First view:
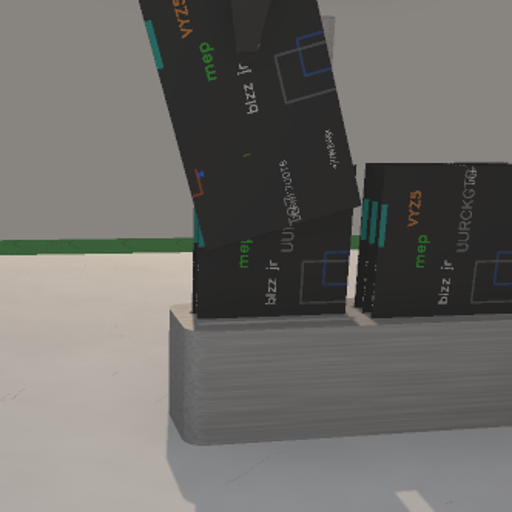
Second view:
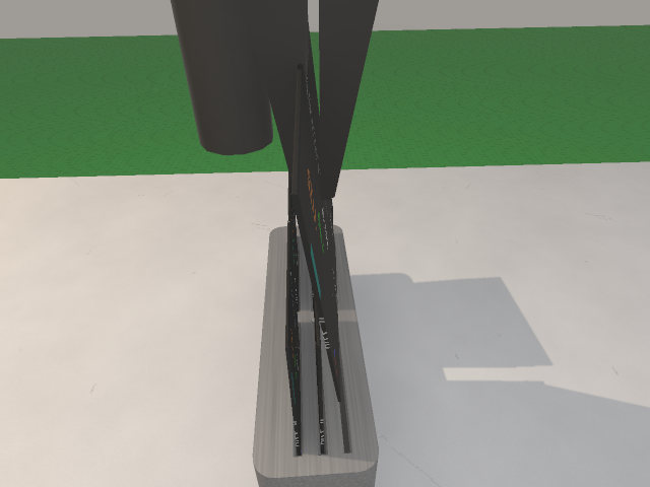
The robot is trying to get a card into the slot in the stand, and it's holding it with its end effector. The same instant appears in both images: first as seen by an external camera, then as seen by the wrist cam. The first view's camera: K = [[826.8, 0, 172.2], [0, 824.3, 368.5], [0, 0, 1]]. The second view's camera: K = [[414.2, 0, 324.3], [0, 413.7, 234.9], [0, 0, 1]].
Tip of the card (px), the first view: (284, 228)
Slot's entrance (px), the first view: (278, 320)
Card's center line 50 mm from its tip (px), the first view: (247, 75)
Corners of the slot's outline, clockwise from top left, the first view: (200, 323), (352, 317), (354, 318), (202, 324)
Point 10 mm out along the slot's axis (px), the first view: (280, 292)
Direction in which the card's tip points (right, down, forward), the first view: [0.27, 0.93, 0.26]
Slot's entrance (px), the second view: (339, 375)
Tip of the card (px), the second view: (336, 315)
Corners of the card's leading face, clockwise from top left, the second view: (333, 251), (335, 250), (340, 396), (337, 396)
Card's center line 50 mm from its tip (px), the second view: (321, 215)
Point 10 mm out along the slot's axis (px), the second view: (339, 358)
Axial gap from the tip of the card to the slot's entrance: 31 mm
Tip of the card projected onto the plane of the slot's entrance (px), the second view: (336, 374)
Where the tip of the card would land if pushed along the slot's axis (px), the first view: (279, 320)
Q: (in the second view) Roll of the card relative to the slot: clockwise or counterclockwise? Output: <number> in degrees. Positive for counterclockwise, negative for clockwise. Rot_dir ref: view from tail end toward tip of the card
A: -3.6
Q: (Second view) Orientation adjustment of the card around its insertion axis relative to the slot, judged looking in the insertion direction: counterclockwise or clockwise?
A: counterclockwise
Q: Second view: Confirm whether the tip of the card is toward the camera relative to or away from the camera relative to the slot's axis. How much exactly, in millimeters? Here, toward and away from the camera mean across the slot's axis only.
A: Away, 1 mm
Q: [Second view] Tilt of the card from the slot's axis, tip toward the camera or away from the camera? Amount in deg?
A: Away, 16.1°
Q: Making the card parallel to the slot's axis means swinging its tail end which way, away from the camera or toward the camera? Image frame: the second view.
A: Away
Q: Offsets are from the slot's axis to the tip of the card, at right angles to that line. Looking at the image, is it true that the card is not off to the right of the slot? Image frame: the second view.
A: Yes
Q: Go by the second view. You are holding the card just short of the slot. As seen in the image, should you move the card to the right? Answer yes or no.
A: Yes
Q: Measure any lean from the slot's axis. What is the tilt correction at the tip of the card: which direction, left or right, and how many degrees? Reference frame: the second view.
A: Left, 3.9°
